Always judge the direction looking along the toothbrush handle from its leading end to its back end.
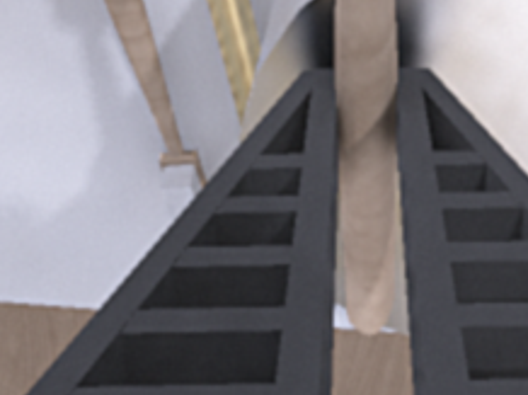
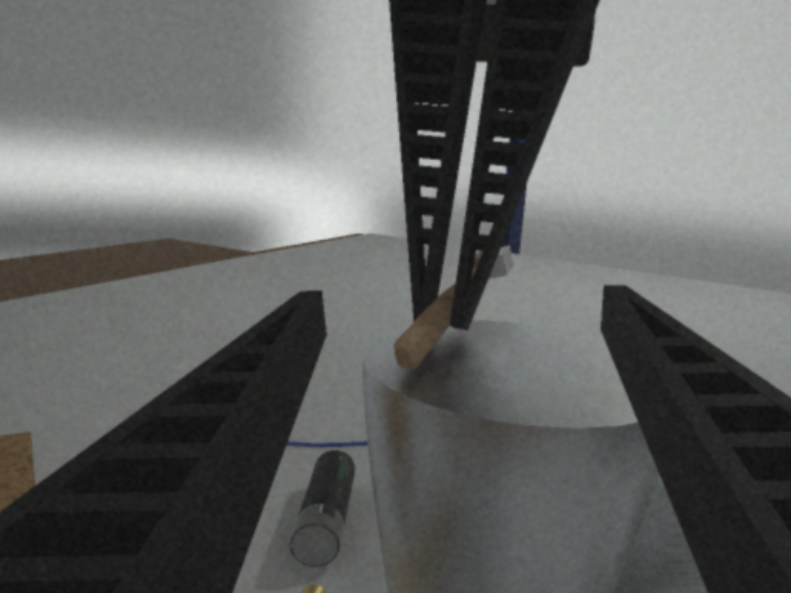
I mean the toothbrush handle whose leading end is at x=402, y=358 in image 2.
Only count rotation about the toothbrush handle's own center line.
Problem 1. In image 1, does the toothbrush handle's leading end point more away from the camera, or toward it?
Away
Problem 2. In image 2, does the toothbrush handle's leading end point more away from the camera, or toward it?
Toward
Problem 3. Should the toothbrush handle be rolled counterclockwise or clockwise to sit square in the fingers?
Clockwise
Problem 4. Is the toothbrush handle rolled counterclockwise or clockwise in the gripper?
Counterclockwise
